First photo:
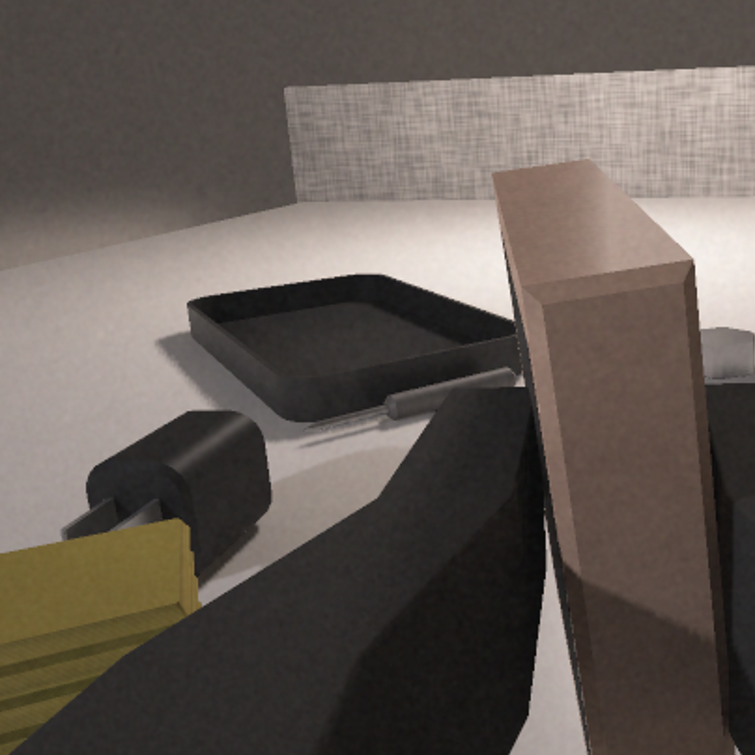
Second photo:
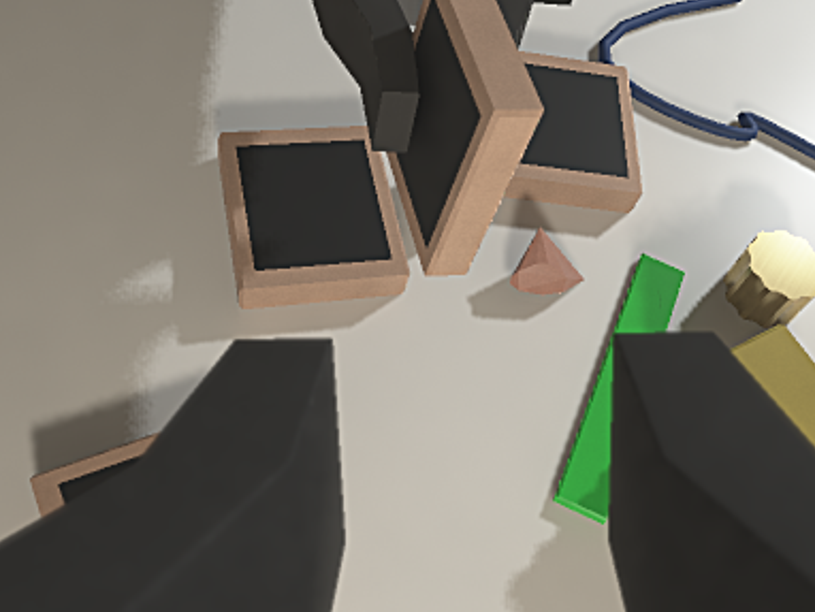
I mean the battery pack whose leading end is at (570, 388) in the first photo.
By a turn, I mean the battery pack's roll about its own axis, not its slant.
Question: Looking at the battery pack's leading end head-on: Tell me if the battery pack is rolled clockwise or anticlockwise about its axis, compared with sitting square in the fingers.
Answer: clockwise
